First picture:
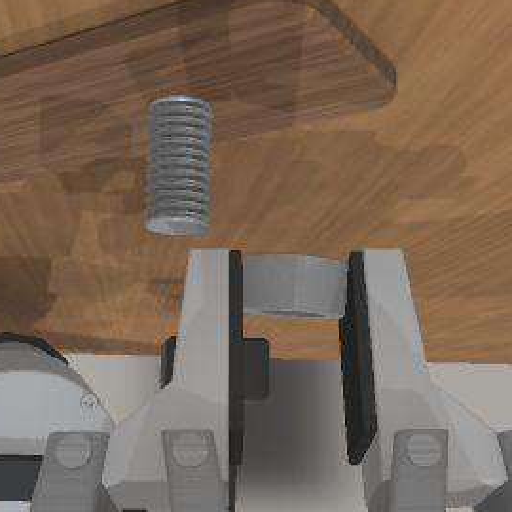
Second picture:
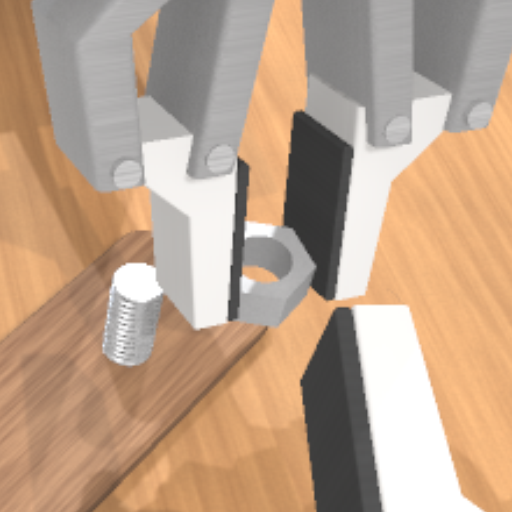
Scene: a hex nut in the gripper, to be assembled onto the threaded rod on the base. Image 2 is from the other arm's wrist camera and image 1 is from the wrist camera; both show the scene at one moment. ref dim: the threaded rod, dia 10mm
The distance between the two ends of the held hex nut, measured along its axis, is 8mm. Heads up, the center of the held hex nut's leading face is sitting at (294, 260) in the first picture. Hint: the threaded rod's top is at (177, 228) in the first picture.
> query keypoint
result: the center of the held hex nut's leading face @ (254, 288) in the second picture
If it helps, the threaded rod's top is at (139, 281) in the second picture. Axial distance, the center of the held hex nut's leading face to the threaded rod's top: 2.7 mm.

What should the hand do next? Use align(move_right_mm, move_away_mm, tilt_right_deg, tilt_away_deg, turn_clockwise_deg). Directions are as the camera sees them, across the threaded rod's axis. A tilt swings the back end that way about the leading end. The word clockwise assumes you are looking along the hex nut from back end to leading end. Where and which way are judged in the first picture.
align(-18.1, -9.4, 3, -4, 0)
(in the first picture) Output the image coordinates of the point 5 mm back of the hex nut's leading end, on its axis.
(292, 291)
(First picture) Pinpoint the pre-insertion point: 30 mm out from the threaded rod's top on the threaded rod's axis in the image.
(171, 433)
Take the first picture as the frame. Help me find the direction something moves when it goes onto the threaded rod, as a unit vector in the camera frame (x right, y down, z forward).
[0.01, -0.99, 0.17]
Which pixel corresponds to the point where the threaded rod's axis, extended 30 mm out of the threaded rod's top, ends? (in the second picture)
(161, 155)
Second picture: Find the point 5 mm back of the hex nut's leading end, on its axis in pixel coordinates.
(259, 271)
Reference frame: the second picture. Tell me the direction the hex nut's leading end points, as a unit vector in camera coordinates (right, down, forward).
[-0.03, 0.57, 0.82]
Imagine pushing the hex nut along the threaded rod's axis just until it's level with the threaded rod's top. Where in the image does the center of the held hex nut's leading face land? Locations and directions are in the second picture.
(251, 299)
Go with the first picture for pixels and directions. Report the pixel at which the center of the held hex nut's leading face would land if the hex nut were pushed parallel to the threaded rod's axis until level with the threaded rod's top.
(294, 243)
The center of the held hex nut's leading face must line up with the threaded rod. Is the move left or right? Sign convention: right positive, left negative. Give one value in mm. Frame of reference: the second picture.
-20.3
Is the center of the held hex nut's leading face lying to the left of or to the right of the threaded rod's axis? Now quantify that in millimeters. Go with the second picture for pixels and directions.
right, 20.3 mm
